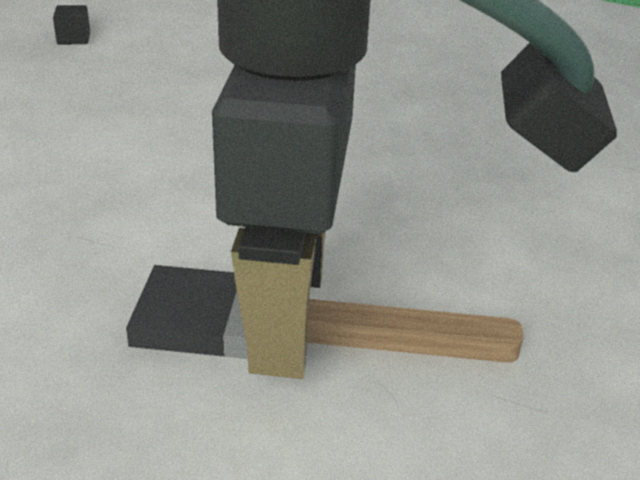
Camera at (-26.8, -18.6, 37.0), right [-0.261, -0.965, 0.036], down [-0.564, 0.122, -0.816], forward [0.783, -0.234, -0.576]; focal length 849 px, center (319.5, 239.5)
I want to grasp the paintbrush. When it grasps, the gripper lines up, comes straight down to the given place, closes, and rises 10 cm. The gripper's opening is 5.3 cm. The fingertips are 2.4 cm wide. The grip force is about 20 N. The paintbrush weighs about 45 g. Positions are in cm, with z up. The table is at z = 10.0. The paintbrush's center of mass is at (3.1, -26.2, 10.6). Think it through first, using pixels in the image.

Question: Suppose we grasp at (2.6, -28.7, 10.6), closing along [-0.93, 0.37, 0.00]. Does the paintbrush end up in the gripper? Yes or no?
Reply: Open fingertips: (335, 355) and (346, 284)
Their height above the table: 0.6 cm
Way in: clear.
The fingers overlap it by 0.6 cm from their tips.
Width at the pads: 1.8 cm
Once gripped, the pads press on it head-on.
Weight: about 45 g
Center of mass: (288, 318), 2.5 cm horizontally from the middle of where it's gripped
The pads can hold that.
Answer: Yes
